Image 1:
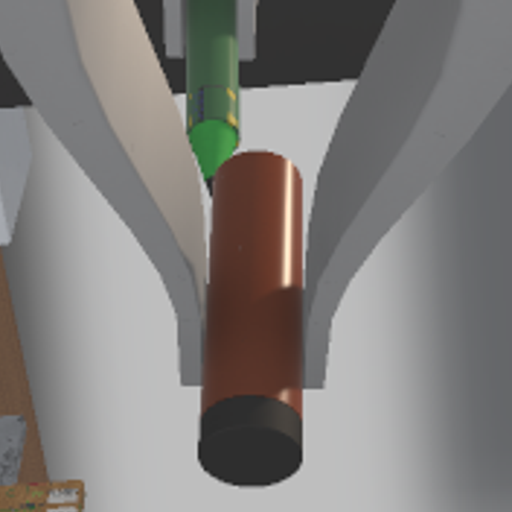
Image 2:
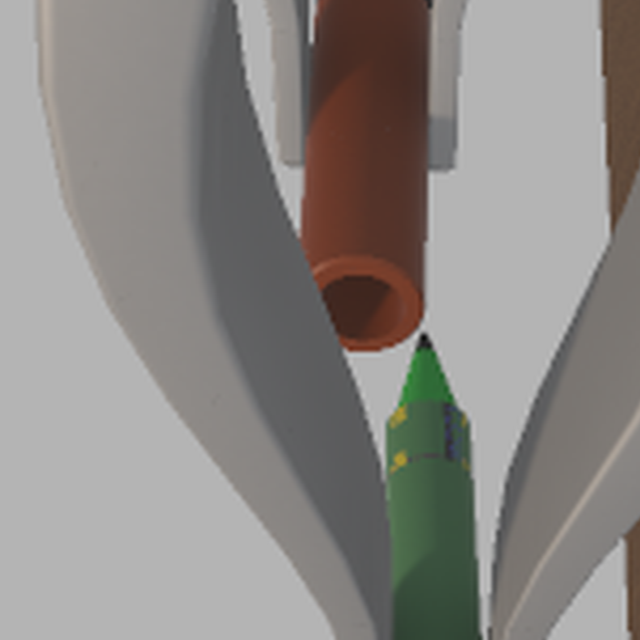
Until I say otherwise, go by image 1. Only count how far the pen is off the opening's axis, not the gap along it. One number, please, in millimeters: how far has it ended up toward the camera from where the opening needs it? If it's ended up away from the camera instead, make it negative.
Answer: -4 mm

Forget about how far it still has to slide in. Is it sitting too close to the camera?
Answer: No

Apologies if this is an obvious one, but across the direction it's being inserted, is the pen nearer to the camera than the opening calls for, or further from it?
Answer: further

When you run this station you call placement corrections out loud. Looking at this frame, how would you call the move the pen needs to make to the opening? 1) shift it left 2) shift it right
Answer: 2

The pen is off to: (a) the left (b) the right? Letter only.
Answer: a

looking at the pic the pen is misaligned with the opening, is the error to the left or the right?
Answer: to the left

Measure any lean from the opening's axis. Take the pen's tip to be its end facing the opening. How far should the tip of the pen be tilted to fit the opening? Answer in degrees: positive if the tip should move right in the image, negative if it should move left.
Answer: -2.6°

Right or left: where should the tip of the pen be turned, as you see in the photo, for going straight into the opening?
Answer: left
